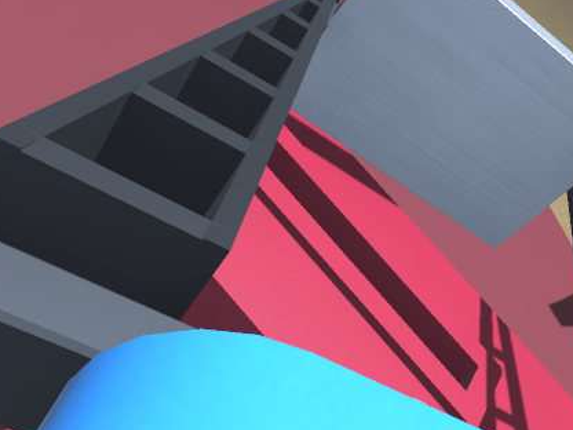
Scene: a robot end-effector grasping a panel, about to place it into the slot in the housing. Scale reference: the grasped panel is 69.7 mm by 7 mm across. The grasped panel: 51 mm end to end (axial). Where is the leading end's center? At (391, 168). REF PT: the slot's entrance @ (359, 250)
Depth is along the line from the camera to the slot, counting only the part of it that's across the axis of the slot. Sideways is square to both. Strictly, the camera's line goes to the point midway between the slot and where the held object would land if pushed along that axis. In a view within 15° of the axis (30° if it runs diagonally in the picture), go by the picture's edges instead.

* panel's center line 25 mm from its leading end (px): (457, 104)
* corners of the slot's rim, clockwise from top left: (238, 133), (262, 123), (478, 366), (466, 391)
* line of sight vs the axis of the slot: 50 degrees
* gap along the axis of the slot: 4 mm
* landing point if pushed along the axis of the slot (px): (382, 177)
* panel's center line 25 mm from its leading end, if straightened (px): (456, 103)
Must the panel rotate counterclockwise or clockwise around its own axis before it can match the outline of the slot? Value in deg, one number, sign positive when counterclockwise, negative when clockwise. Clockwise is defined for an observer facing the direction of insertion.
-25
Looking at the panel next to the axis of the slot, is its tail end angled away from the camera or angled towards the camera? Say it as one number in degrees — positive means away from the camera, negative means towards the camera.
1
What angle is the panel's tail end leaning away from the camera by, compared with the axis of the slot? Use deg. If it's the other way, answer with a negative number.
1
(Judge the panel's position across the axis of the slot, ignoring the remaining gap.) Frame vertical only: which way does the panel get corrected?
Toward the bottom
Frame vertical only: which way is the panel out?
Toward the top
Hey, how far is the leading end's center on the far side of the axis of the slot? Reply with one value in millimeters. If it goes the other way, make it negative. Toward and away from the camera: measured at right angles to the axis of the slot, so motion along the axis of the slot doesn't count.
25
